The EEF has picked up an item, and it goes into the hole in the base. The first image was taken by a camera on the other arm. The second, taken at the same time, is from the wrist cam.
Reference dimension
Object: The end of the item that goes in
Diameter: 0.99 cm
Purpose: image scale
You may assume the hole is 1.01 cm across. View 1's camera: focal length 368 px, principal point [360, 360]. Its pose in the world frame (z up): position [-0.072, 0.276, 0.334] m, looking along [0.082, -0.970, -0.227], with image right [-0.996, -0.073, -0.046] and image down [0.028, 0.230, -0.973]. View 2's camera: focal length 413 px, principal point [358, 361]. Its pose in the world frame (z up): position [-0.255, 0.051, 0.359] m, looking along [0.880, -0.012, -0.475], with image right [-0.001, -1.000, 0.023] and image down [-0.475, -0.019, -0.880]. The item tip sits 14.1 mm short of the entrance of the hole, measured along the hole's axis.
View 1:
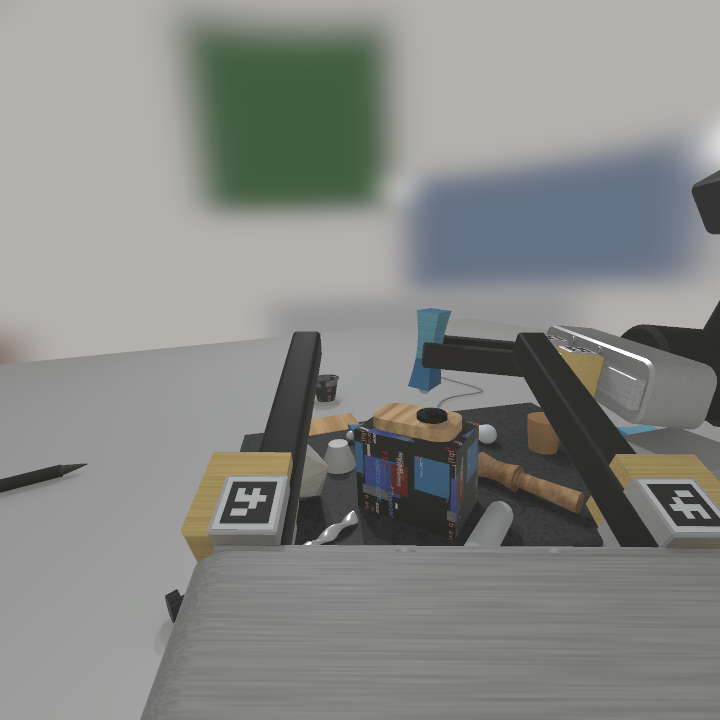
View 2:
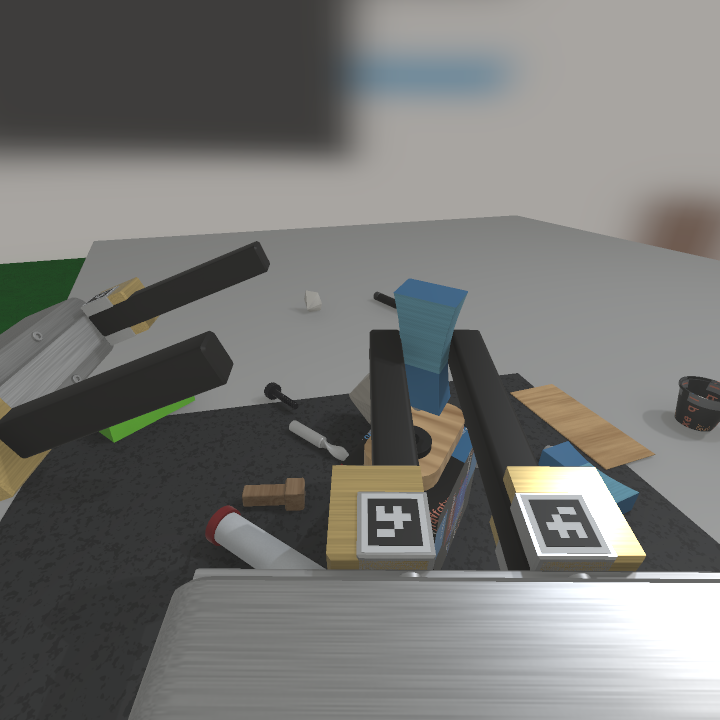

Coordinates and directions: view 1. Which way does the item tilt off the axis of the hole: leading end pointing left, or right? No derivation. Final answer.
Left
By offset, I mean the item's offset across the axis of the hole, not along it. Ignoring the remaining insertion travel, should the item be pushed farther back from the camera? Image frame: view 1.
No.
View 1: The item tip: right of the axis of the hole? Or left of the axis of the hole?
Left
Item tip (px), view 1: [423, 392]
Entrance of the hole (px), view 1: [431, 412]
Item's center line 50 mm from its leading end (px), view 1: [432, 324]
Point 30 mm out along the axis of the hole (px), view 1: [431, 372]
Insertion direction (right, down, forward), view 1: [0.05, 0.97, 0.23]
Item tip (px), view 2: [418, 407]
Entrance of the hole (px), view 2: [408, 437]
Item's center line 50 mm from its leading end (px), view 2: [428, 313]
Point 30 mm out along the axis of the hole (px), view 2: [414, 383]
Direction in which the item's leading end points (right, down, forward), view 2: [0.00, 0.81, 0.58]
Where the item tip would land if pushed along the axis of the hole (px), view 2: [415, 431]
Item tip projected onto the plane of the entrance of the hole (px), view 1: [424, 411]
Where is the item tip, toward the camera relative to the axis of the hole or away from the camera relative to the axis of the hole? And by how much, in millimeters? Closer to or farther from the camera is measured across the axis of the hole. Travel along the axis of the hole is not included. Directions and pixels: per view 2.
Away, 6 mm
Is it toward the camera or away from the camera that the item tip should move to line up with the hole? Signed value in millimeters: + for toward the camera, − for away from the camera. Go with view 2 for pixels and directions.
6
